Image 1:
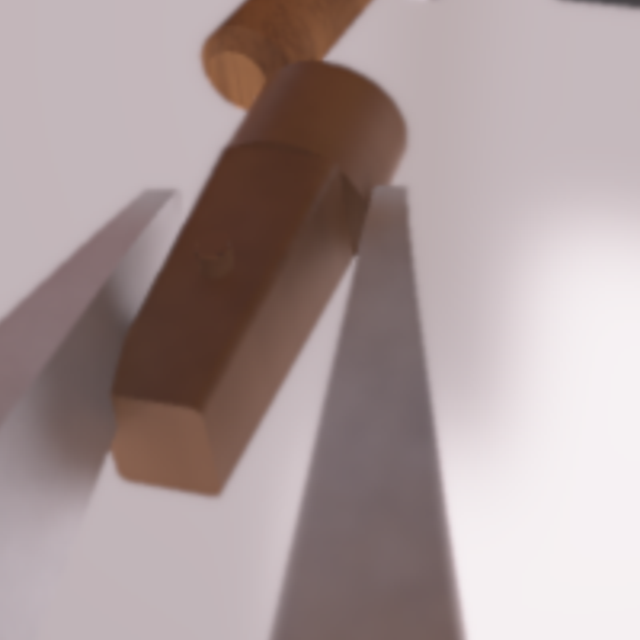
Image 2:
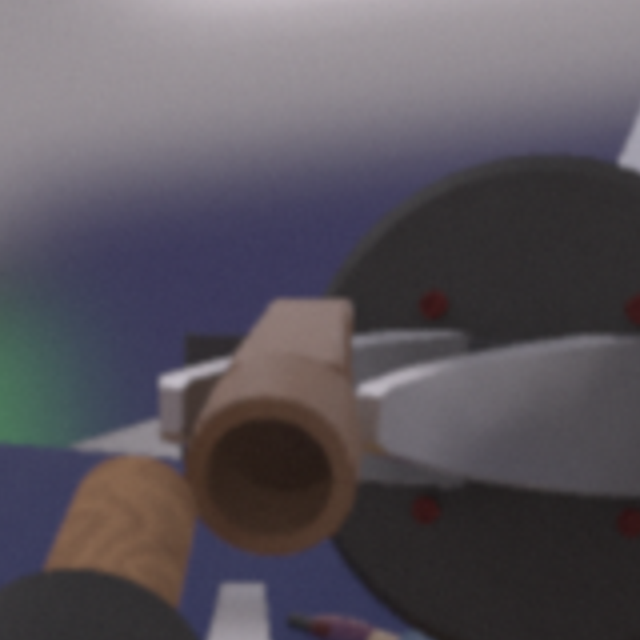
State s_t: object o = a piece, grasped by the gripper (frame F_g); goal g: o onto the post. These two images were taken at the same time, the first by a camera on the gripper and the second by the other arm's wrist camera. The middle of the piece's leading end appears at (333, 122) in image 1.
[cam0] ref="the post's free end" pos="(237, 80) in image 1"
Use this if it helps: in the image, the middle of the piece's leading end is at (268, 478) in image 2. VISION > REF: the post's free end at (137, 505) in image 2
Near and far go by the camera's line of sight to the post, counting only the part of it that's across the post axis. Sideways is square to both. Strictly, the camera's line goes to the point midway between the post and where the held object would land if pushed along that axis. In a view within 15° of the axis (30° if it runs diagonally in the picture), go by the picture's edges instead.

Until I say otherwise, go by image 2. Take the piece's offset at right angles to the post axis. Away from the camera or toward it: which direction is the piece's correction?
Away from the camera.
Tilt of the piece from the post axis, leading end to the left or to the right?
Left
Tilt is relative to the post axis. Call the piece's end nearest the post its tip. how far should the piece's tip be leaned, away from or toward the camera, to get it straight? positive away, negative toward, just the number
-5°
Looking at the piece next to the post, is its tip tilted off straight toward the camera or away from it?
Its tip is tilted off away from the camera.
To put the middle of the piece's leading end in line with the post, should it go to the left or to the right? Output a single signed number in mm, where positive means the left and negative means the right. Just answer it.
11.3
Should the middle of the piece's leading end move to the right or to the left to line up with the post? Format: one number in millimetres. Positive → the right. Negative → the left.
-11.3
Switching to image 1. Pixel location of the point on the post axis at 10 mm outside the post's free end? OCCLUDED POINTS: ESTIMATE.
(188, 133)
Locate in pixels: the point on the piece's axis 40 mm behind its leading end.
(165, 433)
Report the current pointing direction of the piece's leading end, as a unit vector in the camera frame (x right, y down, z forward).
[0.23, -0.56, 0.80]
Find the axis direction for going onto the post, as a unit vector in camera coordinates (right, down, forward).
[0.32, -0.50, 0.81]
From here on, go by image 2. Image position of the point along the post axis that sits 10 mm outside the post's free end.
(148, 471)
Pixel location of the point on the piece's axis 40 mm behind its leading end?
(311, 347)
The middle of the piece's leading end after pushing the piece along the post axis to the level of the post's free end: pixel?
(268, 485)
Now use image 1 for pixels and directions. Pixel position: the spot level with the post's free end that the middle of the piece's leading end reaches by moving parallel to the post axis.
(342, 111)
